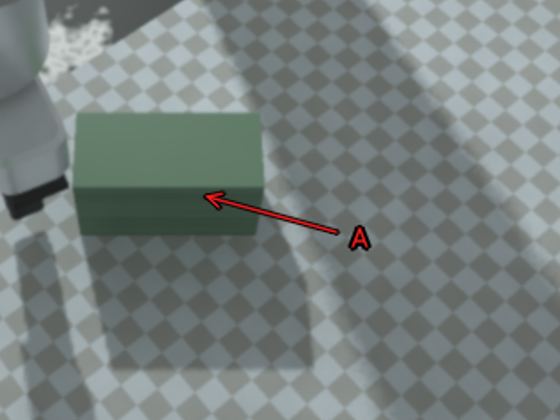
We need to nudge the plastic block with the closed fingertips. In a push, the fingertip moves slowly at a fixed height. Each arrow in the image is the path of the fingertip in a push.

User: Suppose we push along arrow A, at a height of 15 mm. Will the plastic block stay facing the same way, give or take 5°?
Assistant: Yes.
